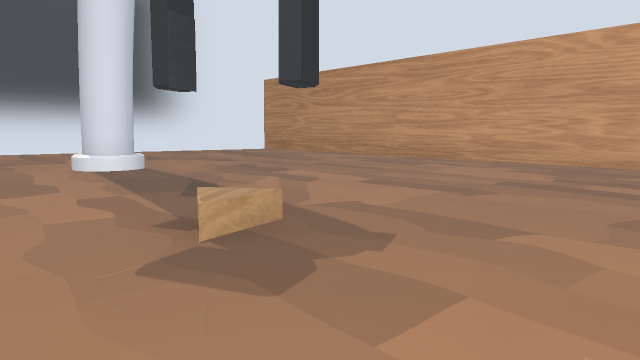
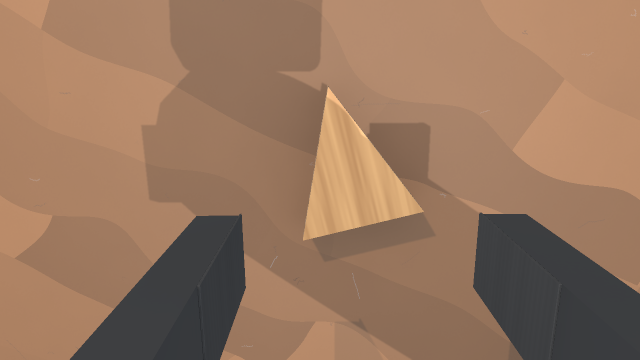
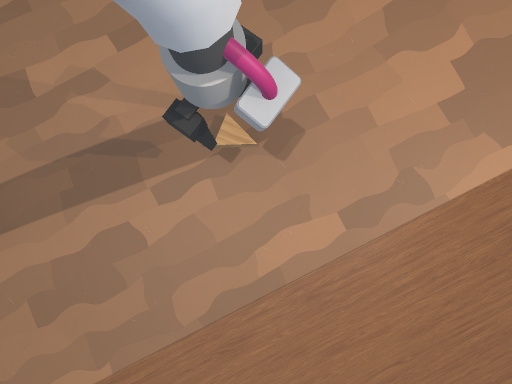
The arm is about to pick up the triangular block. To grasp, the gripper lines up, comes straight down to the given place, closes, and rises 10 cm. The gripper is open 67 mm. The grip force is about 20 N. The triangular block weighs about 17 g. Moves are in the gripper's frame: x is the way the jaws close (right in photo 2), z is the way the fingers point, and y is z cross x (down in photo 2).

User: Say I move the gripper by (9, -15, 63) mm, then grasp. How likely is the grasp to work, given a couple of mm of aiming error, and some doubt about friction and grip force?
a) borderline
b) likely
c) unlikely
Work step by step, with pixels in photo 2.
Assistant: Open fingertips: (290, 158) and (449, 156)
Their height above the table: 13 mm
Way in: clear.
The fingers overlap it by 5 mm from their tips.
Width at the pads: 38 mm
Once gripped, the pads press on it about 25° from head-on.
Weight: about 17 g
Center of mass: (350, 177), 8 mm horizontally from the middle of where it's gripped
The pads can hold that.
Answer: b

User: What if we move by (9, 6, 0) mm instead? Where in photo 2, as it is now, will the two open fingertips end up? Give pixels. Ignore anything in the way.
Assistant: (276, 271) and (506, 270)
